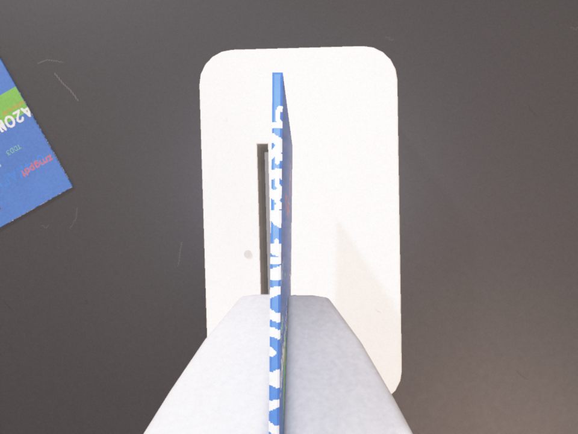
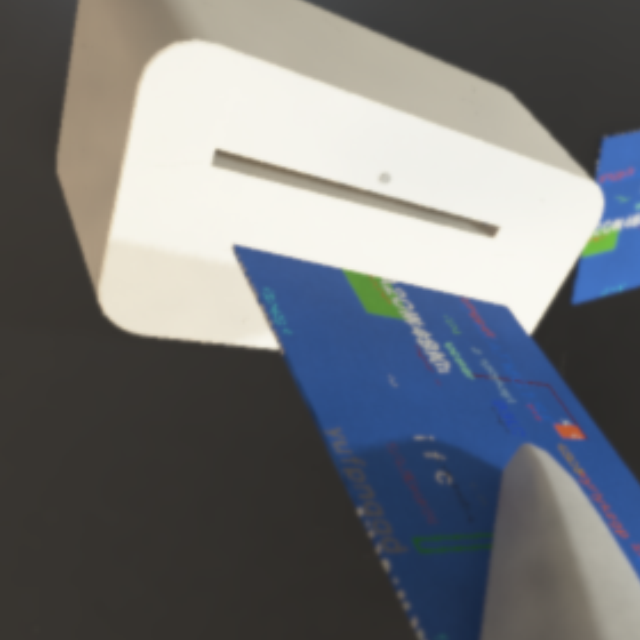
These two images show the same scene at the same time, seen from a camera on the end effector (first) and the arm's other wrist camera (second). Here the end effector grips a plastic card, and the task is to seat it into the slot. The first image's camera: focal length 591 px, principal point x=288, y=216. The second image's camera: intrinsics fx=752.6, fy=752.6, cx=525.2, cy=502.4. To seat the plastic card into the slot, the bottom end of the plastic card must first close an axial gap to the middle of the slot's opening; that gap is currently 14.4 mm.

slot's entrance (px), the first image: x=265, y=253
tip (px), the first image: x=289, y=263
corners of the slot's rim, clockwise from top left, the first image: x=256, y=143, x=268, y=143, x=273, y=361, x=262, y=361
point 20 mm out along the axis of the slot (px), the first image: x=260, y=263
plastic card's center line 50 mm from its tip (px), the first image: x=284, y=305
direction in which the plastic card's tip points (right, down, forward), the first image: [0.02, -0.05, 1.00]
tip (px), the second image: x=388, y=280
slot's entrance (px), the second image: x=375, y=201
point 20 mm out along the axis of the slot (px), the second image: x=421, y=269
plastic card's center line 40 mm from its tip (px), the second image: x=493, y=446
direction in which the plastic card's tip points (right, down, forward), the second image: [-0.47, -0.75, 0.47]
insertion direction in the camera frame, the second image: [-0.47, -0.75, 0.47]
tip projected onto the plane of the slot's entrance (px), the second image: x=357, y=231
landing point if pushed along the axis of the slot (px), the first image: x=290, y=256
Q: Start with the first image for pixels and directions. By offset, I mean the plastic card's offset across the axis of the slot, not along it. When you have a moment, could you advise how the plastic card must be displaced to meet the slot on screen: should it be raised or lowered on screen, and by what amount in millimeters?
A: Raised, 0.8 mm
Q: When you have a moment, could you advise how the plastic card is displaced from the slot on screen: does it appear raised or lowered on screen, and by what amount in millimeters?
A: Lowered, 0.8 mm
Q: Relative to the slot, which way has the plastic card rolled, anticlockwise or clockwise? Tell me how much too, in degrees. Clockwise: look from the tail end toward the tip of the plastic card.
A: clockwise, 2°
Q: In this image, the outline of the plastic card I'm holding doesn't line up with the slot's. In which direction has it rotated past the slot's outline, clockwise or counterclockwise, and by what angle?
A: Clockwise, 2°.
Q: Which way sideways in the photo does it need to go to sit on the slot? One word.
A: left
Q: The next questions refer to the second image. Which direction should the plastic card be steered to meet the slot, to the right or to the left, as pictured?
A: It should be steered to the right.
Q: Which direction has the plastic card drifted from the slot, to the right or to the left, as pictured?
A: It has drifted to the left.
